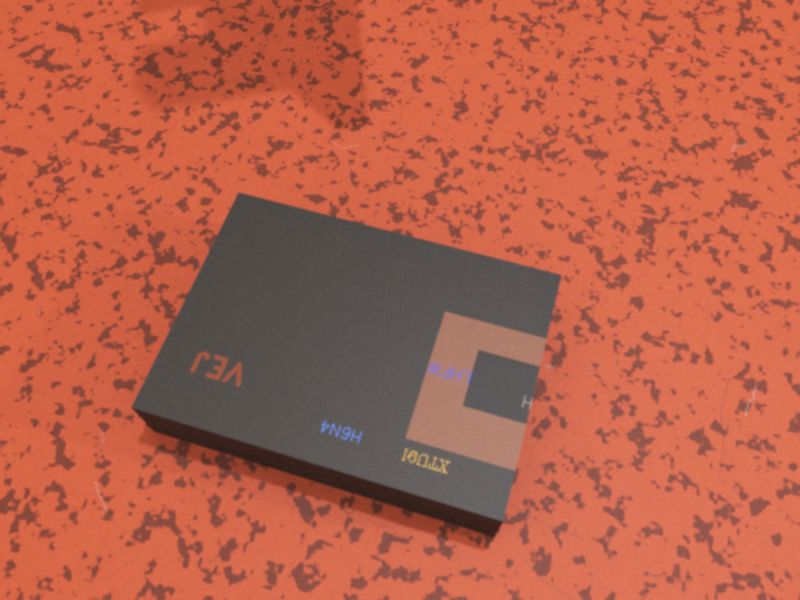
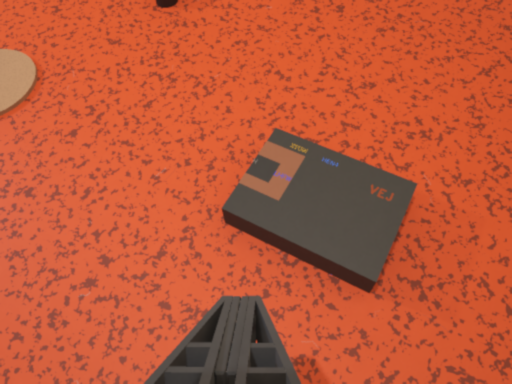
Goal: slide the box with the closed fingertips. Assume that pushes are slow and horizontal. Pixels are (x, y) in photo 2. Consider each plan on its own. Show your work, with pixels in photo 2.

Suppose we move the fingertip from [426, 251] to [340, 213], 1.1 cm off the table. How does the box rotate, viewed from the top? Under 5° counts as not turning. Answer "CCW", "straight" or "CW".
Center of mass: [318, 203]
The line of the push goes through the center of mass.
That leaves almost no lever to turn it.
Answer: straight

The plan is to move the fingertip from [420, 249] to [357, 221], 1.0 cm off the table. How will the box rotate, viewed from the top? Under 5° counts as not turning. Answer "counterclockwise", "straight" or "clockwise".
Center of mass: [318, 203]
The line of the push goes through the center of mass.
That leaves almost no lever to turn it.
Answer: straight

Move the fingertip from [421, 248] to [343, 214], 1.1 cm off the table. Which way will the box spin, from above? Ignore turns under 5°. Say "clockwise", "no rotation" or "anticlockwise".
Center of mass: [318, 203]
The line of the push goes through the center of mass.
That leaves almost no lever to turn it.
Answer: no rotation
